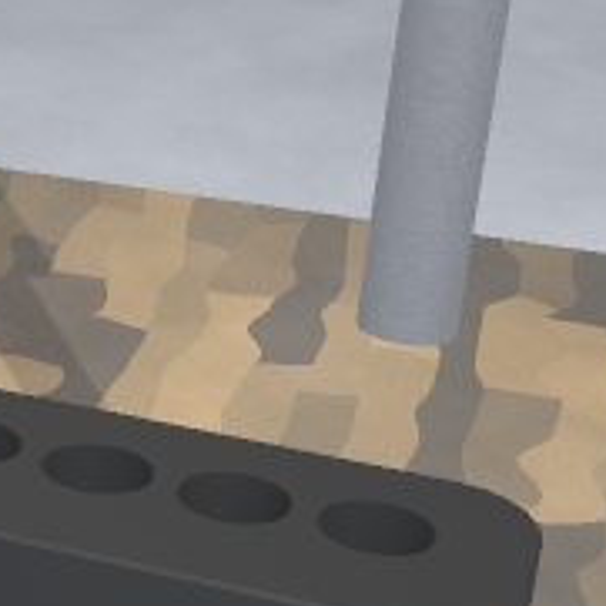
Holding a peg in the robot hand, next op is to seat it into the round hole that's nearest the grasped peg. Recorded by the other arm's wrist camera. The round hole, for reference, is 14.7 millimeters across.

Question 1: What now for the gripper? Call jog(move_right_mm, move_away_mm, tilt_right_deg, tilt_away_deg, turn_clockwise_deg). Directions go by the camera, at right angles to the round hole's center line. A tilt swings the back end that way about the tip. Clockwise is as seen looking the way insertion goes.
jog(0.1, 0.5, 0, 0, 0)
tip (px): (406, 327)
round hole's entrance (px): (376, 527)
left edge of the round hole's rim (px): (316, 518)
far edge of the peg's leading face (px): (408, 310)
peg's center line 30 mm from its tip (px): (443, 80)
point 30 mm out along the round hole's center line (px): (410, 301)
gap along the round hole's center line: 26.9 mm
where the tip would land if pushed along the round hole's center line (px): (375, 529)
